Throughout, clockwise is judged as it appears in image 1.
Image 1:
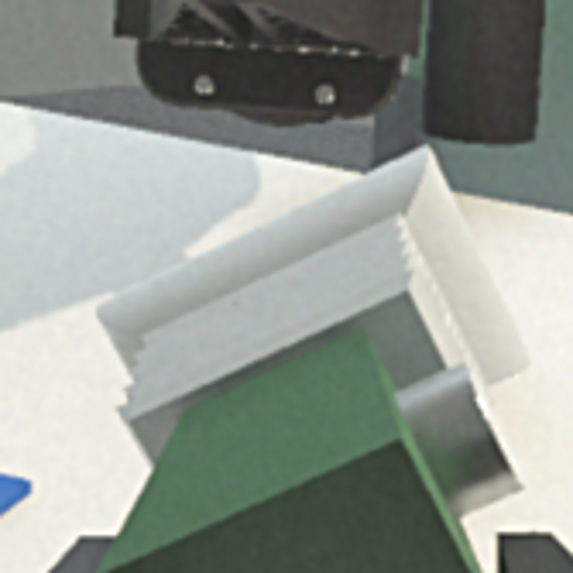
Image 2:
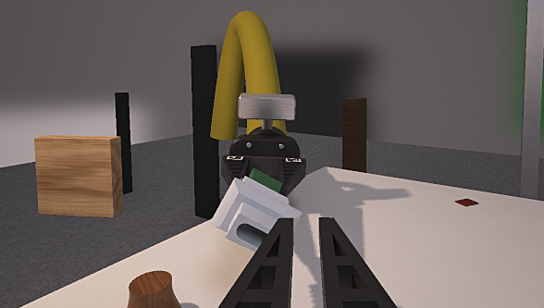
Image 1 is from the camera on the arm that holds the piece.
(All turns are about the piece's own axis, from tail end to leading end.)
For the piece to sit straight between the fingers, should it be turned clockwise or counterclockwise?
Clockwise

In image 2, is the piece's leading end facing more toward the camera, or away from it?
Toward

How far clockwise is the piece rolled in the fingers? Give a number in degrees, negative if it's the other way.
-26
